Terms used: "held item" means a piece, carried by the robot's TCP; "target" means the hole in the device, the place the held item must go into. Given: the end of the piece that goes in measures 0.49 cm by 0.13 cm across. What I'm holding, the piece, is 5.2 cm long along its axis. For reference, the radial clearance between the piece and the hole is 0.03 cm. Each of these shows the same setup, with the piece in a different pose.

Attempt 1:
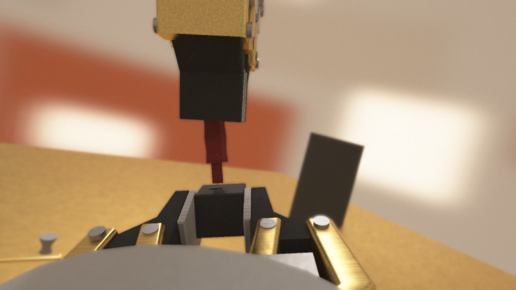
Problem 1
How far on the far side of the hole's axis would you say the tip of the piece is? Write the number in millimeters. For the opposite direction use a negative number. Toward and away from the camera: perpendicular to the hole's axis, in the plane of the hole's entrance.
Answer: -1
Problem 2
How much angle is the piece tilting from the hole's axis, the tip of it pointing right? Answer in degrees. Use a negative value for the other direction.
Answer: 1
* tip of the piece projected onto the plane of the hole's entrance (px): (218, 189)
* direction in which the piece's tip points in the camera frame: [0.08, 1.00, -0.05]

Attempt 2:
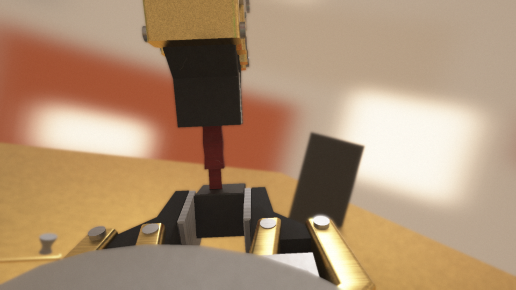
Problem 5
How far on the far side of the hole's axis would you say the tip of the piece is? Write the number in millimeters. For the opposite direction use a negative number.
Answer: 0
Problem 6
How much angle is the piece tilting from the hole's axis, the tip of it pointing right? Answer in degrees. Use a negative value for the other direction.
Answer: 0
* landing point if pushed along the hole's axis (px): (216, 188)
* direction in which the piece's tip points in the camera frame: [0.04, 0.99, 0.09]

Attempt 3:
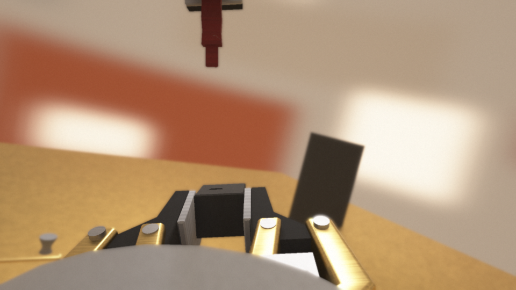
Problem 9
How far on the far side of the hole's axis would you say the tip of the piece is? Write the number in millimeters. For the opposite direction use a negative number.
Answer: 1
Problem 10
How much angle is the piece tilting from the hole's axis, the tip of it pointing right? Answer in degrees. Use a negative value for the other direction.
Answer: -3
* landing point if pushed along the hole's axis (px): (219, 188)
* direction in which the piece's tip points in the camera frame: [0.00, 1.00, 0.07]

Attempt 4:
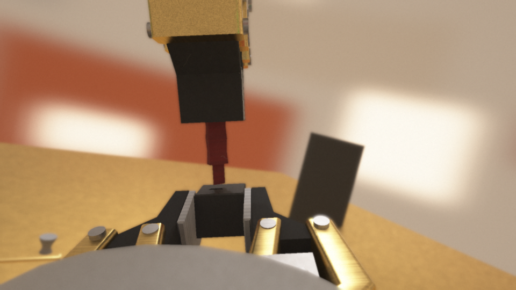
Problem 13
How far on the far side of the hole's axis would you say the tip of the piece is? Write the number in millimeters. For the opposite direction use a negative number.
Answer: 2
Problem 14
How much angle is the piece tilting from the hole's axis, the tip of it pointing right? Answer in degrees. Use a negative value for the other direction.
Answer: 0
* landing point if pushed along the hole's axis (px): (219, 187)
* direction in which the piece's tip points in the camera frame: [0.04, 0.99, 0.09]

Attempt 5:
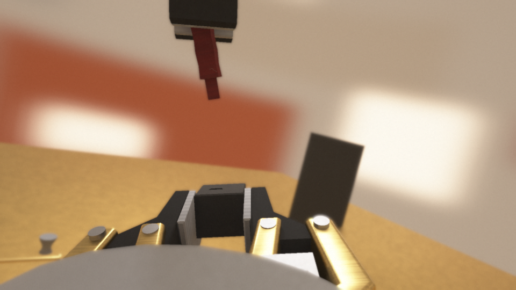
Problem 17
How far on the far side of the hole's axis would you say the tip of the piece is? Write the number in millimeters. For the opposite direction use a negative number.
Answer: 1
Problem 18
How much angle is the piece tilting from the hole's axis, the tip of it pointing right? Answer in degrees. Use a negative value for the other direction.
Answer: 7
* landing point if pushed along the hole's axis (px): (219, 188)
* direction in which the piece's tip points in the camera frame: [0.15, 0.97, 0.17]

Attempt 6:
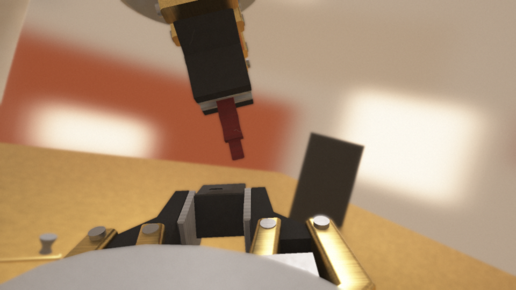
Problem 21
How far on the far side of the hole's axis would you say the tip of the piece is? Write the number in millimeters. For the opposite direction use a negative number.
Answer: -1
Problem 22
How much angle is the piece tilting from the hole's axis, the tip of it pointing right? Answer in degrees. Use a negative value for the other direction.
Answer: 9
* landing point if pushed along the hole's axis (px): (240, 188)
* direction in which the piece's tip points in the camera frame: [0.23, 0.94, -0.23]

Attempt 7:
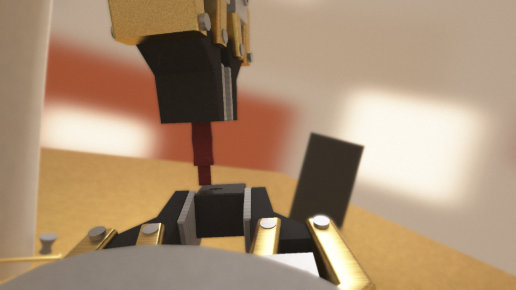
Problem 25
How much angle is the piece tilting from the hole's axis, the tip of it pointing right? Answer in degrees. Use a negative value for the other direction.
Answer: 0
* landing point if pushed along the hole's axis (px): (205, 189)
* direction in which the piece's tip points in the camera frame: [0.05, 0.99, 0.10]
